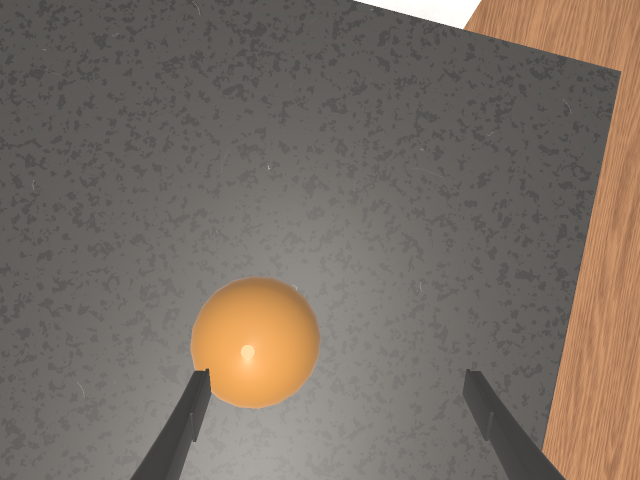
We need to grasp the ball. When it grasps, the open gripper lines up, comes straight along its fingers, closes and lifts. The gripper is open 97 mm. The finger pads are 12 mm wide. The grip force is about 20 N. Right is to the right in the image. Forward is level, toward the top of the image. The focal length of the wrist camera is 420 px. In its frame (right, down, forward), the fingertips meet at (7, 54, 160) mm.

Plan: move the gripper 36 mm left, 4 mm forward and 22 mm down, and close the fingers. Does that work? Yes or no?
Yes

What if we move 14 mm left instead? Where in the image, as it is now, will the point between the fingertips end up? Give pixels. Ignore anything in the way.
(301, 381)

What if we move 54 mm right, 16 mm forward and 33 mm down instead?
(448, 327)

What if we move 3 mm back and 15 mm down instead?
(335, 380)

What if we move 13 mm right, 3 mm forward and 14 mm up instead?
(377, 382)

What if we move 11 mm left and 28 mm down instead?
(308, 365)

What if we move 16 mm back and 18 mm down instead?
(334, 408)
